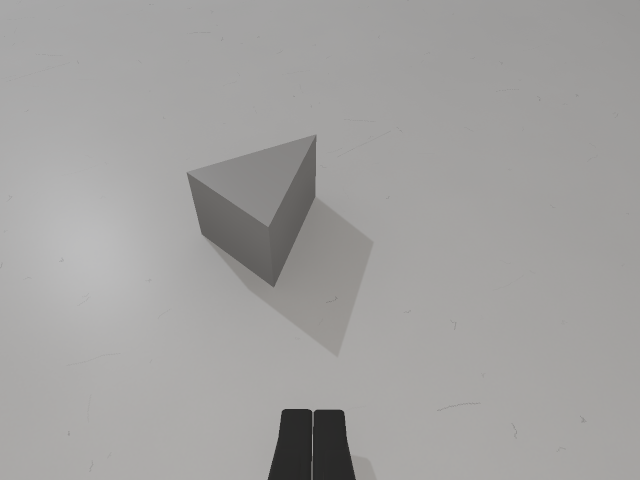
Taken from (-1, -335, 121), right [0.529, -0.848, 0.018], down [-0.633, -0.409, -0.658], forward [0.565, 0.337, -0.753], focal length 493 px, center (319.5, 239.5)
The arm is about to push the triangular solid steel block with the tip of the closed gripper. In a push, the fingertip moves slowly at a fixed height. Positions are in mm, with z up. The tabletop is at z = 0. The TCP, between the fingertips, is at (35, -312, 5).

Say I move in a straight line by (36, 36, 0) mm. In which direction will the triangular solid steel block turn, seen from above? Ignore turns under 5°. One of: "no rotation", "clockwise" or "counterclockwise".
no rotation

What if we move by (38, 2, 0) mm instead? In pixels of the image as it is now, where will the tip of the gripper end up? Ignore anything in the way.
(379, 307)

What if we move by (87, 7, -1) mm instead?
(434, 198)
